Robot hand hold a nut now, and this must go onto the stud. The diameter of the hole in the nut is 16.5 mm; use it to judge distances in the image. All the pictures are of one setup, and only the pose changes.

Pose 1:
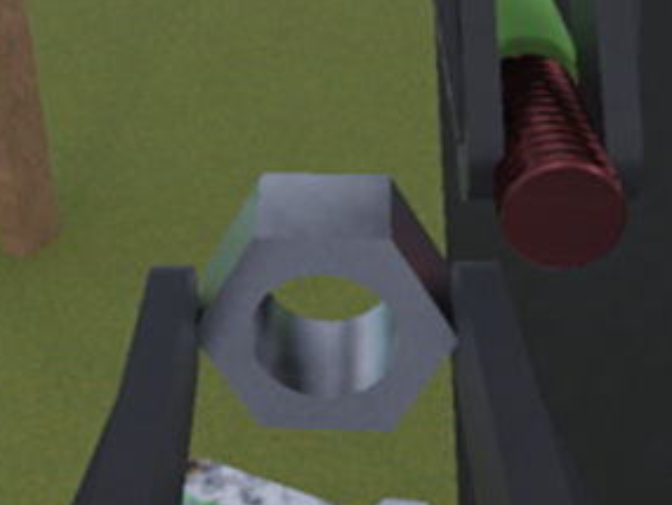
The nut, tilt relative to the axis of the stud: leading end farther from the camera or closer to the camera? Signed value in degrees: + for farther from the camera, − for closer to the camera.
0
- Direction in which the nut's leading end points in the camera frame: [0.09, -0.37, 0.93]

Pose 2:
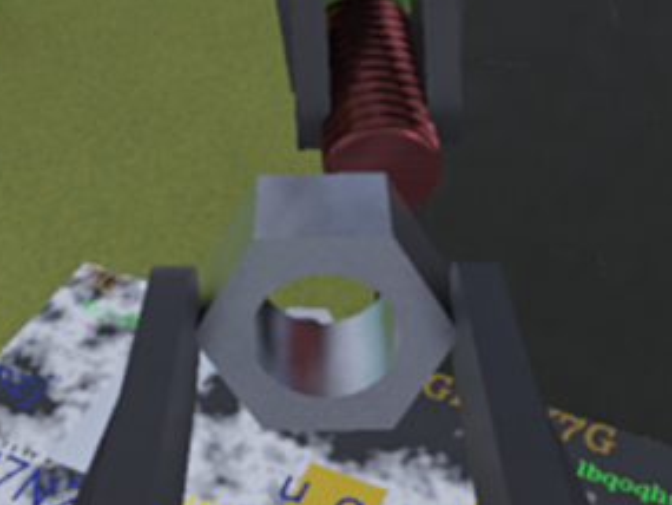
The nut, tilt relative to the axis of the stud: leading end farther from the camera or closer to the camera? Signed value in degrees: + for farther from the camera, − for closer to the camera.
11
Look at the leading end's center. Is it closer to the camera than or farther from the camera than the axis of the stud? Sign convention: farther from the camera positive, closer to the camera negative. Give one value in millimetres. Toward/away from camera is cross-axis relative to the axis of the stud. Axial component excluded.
2.1
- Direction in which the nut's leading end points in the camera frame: [0.03, -0.36, 0.93]

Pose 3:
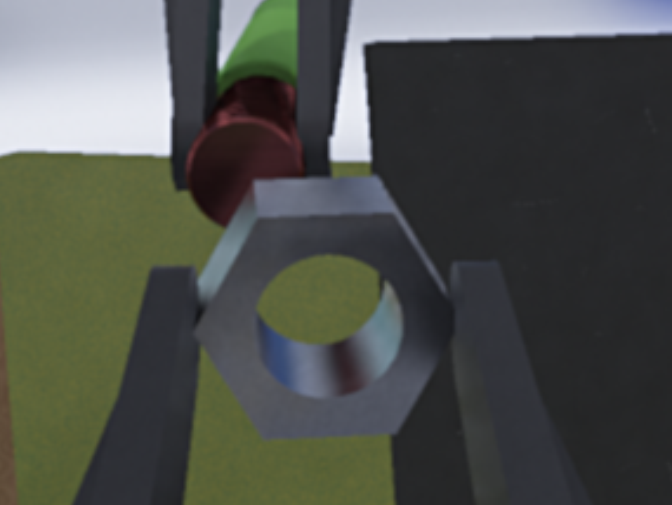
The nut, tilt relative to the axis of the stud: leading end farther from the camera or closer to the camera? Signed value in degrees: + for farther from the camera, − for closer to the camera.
-1
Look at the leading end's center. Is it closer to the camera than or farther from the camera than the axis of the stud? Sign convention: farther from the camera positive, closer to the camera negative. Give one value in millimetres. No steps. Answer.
8.0
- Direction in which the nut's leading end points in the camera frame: [-0.04, -0.14, 0.99]

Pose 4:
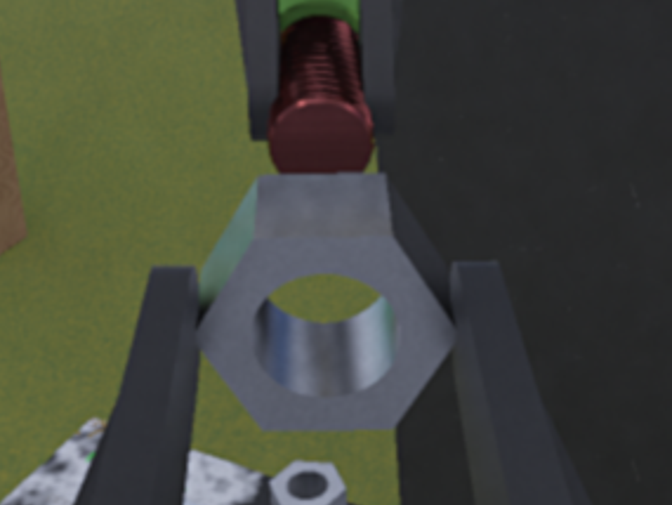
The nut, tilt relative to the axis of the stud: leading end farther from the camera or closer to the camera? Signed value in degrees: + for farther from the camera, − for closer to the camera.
0
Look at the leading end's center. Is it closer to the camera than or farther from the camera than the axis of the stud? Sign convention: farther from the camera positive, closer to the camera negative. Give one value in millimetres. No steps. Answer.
0.0
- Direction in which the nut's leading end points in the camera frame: [0.03, -0.36, 0.93]

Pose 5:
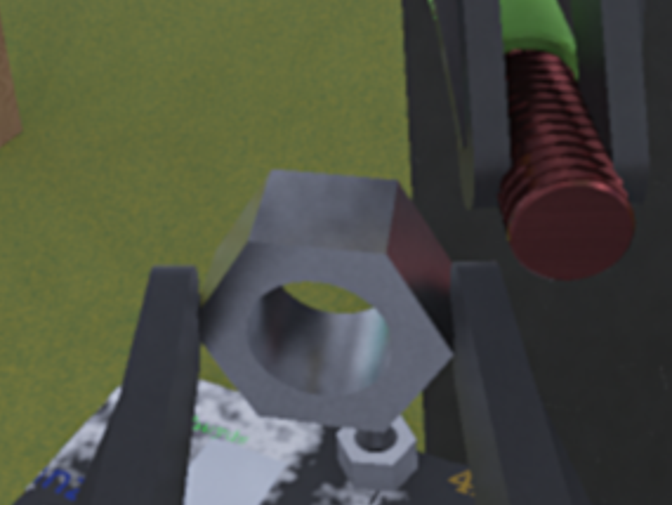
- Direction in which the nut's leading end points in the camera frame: [0.19, -0.44, 0.88]

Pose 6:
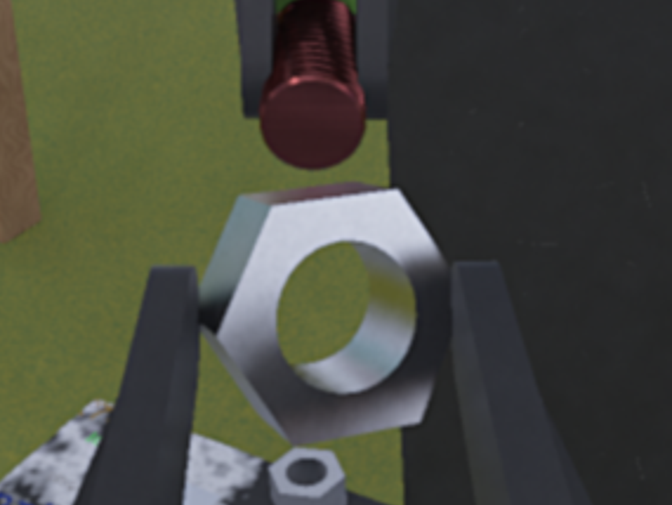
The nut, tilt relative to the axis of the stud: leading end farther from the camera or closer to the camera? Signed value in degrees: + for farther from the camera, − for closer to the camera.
27
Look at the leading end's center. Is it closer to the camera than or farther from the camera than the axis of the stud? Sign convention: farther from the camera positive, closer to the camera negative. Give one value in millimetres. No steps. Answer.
6.0
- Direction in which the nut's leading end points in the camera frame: [-0.30, 0.08, 0.95]

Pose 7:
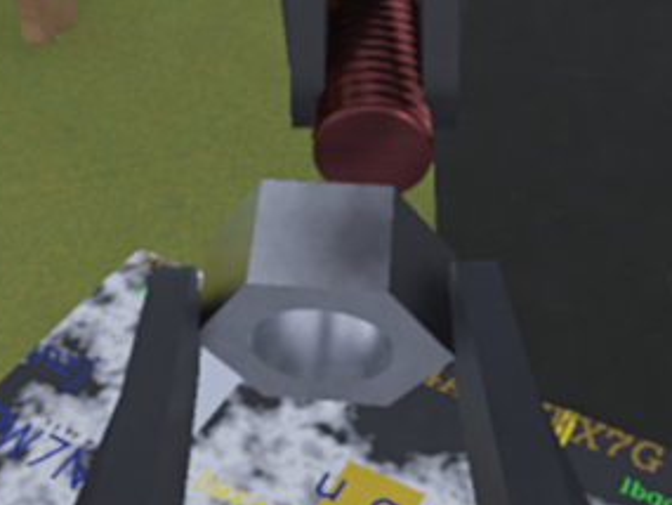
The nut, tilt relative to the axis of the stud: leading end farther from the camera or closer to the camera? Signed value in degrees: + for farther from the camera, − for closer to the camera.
-13
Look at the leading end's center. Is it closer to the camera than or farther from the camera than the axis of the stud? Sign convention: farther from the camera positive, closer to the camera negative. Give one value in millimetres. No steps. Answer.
3.5
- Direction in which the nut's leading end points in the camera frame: [0.12, -0.71, 0.70]

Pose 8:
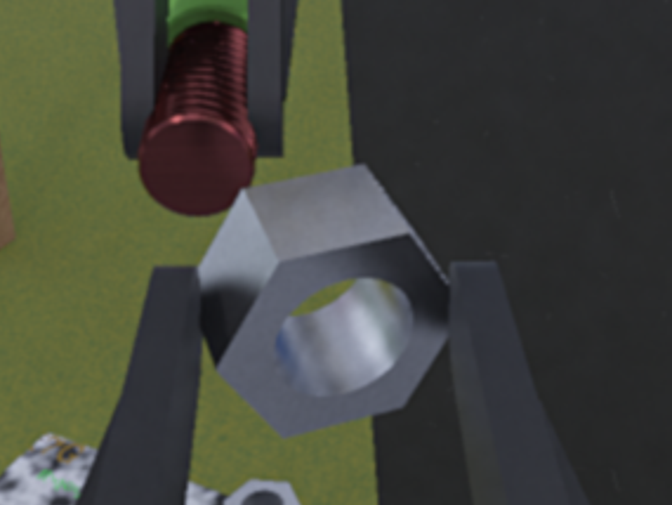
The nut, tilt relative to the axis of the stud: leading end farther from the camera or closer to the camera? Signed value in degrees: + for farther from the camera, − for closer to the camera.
-4
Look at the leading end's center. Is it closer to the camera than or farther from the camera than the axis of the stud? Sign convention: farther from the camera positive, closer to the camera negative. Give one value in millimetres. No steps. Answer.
3.3
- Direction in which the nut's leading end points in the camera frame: [-0.30, -0.42, 0.86]
